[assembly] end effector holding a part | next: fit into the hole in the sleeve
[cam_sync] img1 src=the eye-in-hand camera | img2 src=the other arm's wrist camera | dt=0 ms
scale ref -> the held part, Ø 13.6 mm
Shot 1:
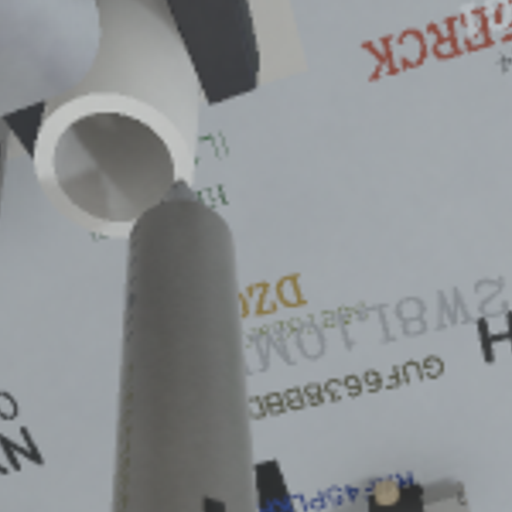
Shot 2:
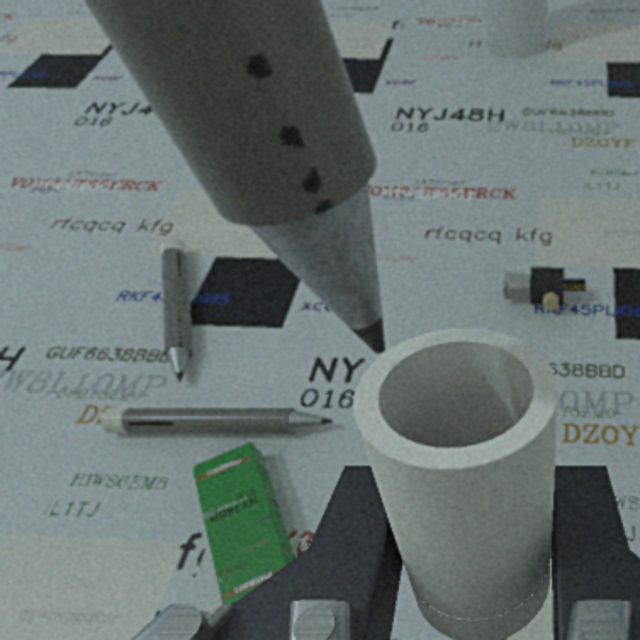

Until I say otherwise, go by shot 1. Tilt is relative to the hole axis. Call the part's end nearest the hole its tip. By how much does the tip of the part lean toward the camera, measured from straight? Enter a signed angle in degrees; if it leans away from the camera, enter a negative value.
-9°
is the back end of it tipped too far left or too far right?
right
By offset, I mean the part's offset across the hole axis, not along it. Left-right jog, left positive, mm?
9 mm
